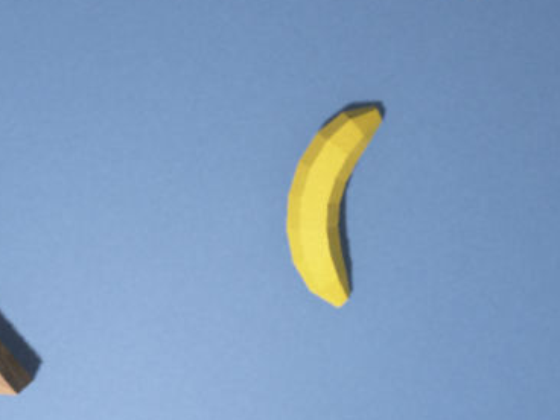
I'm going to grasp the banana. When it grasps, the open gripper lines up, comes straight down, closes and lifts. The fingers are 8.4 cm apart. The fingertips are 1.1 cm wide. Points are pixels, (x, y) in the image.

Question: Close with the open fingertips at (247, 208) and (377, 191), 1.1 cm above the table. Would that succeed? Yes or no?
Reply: Yes
